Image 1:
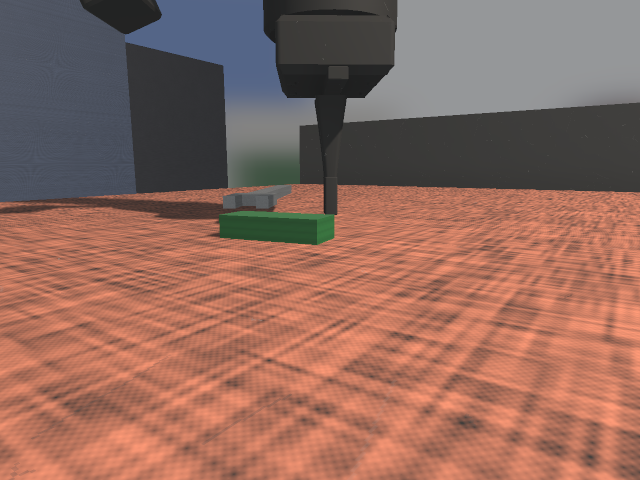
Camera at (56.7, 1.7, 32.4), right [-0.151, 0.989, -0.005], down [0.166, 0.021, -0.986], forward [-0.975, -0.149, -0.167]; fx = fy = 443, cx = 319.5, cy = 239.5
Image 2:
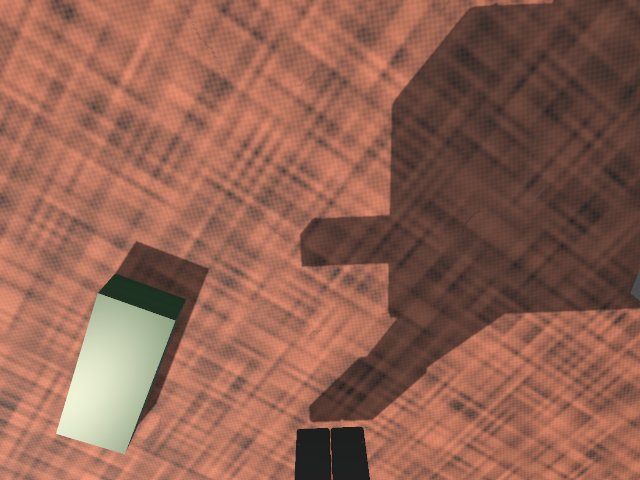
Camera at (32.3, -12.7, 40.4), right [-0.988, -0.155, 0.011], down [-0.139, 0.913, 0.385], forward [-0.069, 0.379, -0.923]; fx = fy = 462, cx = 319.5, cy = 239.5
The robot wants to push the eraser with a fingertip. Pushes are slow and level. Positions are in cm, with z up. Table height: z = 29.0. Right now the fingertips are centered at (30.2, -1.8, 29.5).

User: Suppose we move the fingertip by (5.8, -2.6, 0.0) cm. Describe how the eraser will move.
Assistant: It slides, and turns counterclockwise by about 30° (seen from above).
